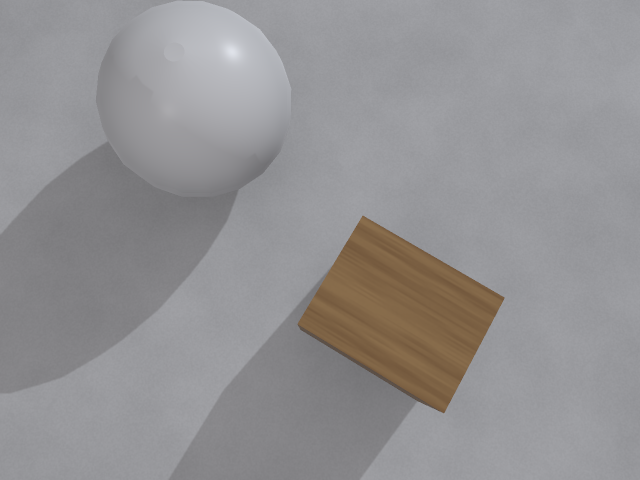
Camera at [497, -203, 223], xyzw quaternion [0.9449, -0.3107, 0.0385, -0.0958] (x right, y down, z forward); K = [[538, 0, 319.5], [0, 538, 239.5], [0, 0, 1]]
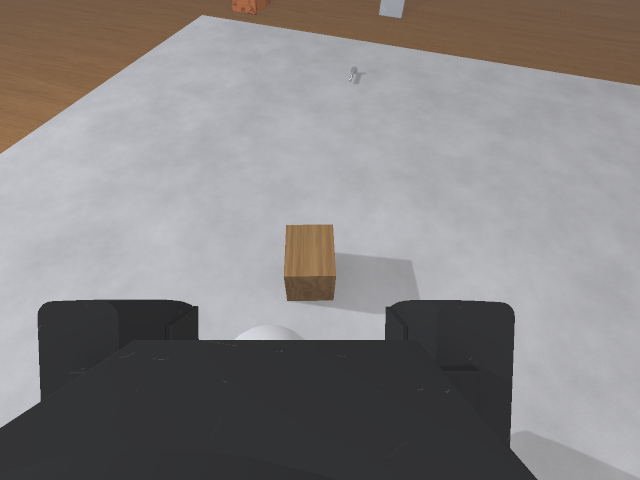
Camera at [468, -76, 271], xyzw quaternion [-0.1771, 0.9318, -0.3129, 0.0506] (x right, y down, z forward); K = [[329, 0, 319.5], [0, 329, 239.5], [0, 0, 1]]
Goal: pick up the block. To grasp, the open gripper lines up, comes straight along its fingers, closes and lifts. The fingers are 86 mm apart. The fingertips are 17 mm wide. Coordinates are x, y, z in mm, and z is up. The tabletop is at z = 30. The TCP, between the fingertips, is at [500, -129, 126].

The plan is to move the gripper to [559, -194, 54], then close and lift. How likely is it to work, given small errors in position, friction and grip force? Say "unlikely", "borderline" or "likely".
unlikely

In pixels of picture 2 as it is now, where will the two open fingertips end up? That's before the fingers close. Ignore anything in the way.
[206, 259] and [316, 259]
